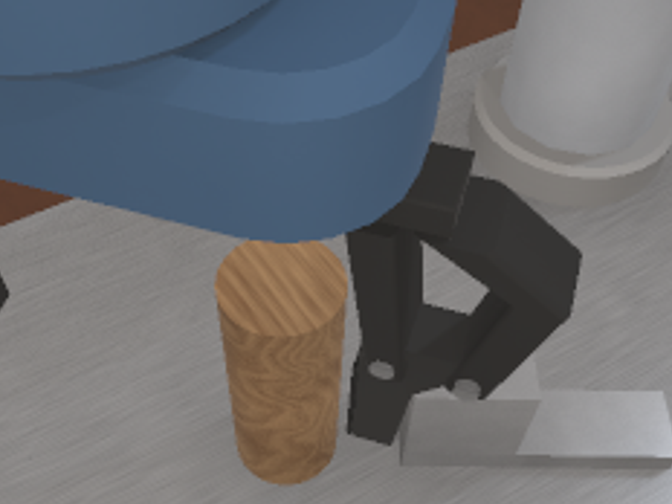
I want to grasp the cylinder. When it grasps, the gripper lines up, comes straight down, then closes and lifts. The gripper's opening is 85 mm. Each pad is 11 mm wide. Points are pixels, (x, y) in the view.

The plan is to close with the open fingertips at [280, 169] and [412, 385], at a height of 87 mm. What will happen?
A finger catches its edge, and pushes it aside.
